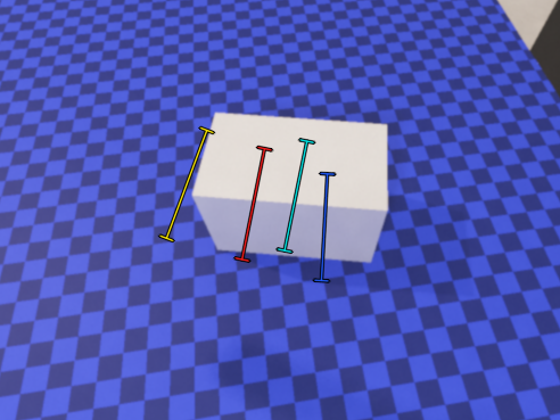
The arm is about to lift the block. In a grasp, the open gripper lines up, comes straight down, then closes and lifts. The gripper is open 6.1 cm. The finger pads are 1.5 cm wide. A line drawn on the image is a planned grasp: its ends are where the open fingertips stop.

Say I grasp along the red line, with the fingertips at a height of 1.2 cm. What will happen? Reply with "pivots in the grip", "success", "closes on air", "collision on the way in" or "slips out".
success
